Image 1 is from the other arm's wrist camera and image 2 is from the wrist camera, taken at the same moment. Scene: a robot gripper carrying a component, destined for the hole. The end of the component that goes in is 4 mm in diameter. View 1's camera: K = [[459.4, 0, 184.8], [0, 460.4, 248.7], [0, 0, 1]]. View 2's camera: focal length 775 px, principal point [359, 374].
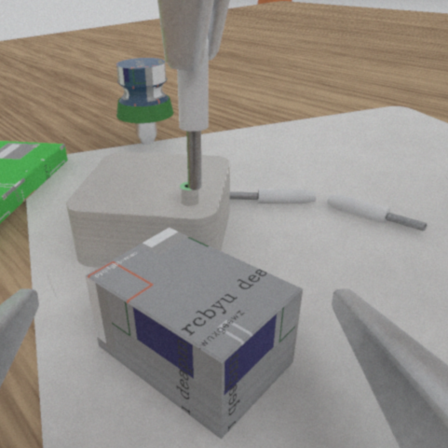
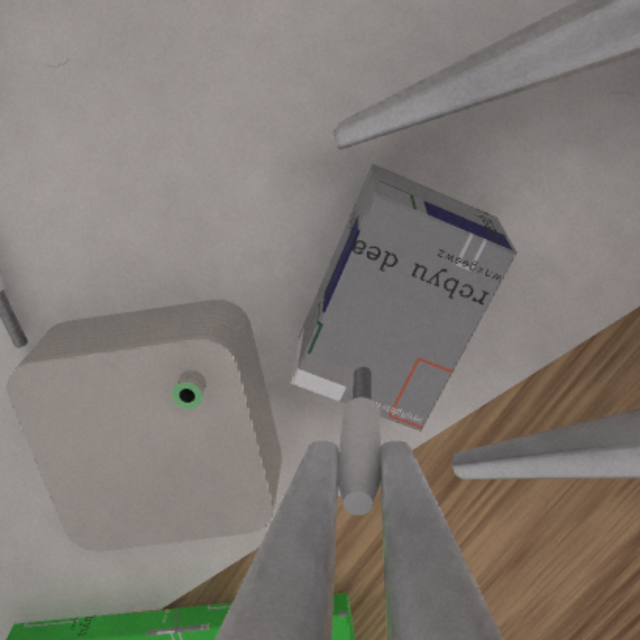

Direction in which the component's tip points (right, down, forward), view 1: [0.03, 0.84, 0.54]
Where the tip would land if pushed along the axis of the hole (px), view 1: [196, 254]
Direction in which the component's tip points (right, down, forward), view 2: [0.02, -0.46, 0.89]
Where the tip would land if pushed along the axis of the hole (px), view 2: [362, 331]
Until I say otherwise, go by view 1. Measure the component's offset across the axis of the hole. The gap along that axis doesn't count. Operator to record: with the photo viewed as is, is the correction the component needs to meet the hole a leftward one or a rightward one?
Leftward
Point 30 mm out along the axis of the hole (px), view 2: [161, 459]
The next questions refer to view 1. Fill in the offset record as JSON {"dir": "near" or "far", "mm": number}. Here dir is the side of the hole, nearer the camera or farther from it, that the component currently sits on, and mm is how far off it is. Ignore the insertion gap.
{"dir": "near", "mm": 49}
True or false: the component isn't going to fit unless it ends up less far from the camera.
False
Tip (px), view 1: [194, 188]
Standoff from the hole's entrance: 23 mm
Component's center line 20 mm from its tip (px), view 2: [361, 419]
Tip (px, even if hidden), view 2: [362, 373]
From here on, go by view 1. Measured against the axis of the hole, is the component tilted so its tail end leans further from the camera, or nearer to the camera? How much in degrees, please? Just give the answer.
1° further
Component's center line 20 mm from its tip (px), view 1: [193, 119]
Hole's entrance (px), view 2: [187, 395]
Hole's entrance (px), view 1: [189, 185]
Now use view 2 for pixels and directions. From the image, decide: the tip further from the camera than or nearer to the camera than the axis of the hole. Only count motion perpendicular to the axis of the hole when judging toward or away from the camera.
Nearer
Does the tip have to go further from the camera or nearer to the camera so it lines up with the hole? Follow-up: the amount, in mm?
29 mm further
